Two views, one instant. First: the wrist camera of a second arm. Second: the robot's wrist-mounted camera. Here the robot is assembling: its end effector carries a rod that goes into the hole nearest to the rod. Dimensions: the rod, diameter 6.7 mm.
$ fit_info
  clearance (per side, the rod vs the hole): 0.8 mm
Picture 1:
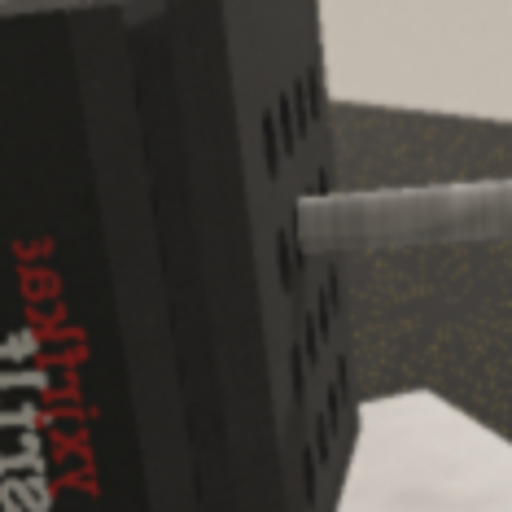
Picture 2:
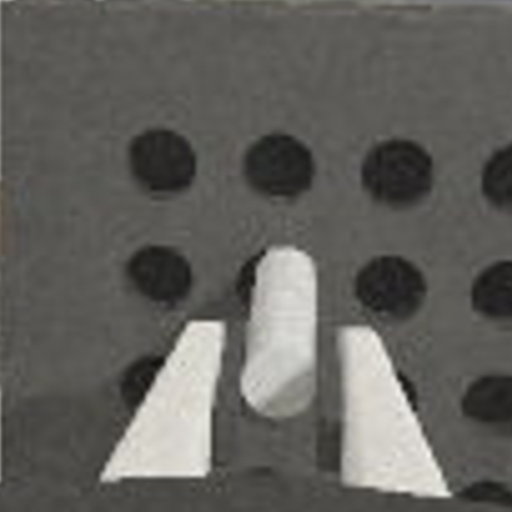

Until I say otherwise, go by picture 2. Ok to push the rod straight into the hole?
Not yet. Move the rod 1.4 mm left and 1.2 mm toward the bottom of the picture. Then slide it straight in.
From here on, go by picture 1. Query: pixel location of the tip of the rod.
(301, 226)
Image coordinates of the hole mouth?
(299, 238)
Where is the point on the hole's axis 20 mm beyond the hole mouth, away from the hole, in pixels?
(460, 223)
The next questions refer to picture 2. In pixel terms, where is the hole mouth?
(272, 285)
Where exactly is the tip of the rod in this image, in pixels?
(285, 276)
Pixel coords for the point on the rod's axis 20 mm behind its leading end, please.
(282, 325)
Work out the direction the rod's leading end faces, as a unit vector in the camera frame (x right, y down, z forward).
[0.08, -0.29, 0.95]
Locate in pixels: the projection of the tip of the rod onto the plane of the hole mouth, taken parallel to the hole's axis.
(285, 275)
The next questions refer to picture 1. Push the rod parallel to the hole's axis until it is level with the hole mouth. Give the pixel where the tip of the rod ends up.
(299, 226)
